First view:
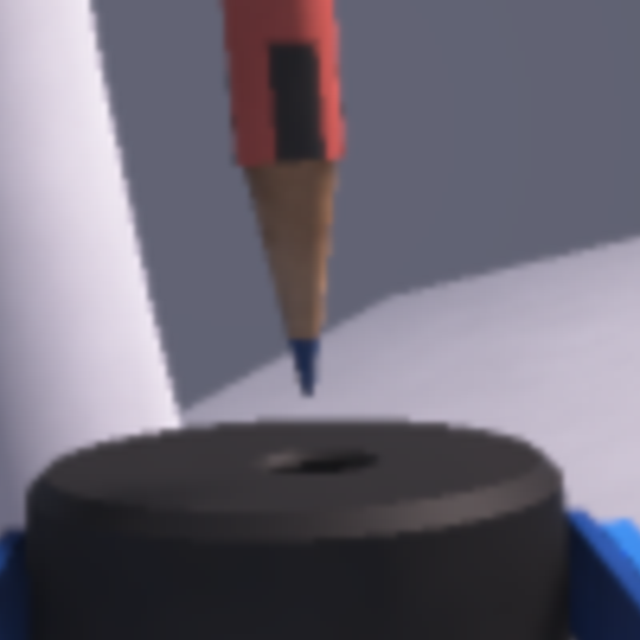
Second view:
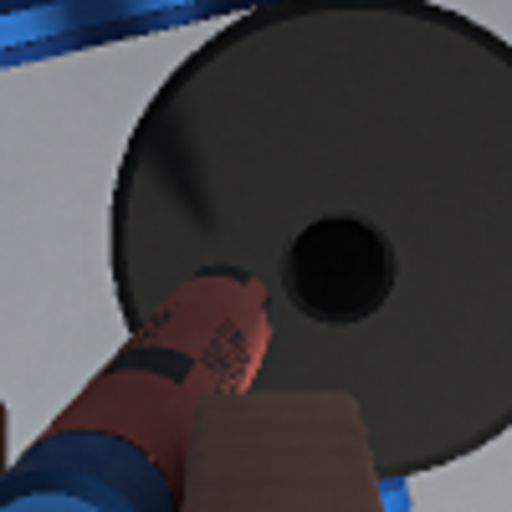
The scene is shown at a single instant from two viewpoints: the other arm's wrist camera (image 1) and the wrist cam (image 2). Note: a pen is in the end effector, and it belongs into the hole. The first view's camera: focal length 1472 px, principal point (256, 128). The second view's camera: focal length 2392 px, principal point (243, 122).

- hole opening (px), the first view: (316, 461)
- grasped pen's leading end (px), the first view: (308, 395)
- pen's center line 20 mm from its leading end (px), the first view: (290, 166)
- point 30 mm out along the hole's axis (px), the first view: (304, 140)
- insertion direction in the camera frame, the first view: [0.04, 1.00, -0.04]
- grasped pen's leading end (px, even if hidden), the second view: (236, 294)
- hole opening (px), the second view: (337, 266)
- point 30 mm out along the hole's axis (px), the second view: (341, 309)
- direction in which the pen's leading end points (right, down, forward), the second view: [0.07, -0.03, 1.00]
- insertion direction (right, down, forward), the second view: [0.03, -0.07, 1.00]
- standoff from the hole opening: 7.5 mm
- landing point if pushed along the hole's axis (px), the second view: (239, 283)
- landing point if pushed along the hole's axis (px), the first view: (311, 483)
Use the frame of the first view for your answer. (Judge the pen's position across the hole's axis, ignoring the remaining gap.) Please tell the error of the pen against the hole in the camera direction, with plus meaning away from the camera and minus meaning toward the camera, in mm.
-10.2 mm
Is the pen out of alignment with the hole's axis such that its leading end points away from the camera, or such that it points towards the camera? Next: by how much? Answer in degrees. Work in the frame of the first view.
2° away
